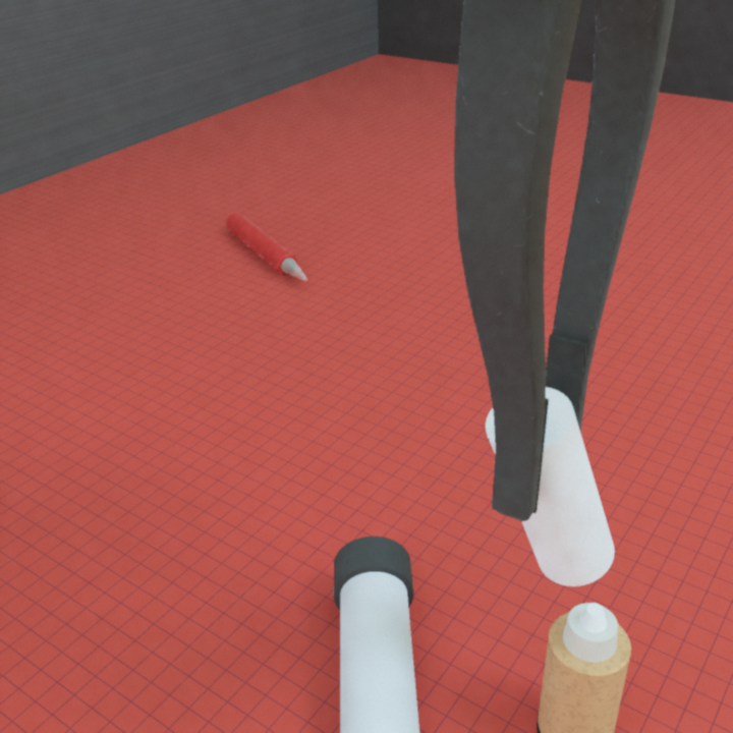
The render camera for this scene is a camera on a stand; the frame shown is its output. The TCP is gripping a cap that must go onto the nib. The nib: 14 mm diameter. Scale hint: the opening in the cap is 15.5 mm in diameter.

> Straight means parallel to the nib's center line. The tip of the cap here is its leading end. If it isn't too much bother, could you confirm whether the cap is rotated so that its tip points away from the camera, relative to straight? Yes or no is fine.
Yes
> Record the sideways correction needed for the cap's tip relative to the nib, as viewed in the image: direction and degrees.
Left, 15°
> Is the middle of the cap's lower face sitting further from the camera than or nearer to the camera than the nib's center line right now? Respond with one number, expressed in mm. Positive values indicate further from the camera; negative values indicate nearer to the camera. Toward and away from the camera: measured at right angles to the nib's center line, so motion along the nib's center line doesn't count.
3.3
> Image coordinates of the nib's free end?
(595, 609)
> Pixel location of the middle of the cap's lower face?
(575, 553)
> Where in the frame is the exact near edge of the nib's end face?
(594, 615)
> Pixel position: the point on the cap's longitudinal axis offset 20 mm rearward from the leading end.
(559, 506)
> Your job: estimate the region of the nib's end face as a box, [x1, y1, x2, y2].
[586, 603, 603, 615]
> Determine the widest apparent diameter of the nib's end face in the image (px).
17 px
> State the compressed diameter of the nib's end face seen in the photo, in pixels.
12 px
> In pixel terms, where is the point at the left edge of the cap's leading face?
(538, 551)
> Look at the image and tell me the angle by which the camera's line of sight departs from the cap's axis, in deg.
35°
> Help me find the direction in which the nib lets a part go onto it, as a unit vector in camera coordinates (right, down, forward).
[0.03, 0.84, 0.54]
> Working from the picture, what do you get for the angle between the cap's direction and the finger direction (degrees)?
20°
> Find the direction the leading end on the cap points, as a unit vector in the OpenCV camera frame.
[0.35, 0.71, 0.62]
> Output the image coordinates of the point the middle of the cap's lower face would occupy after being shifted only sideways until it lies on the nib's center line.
(601, 568)
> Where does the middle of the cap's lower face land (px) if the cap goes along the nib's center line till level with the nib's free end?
(569, 593)
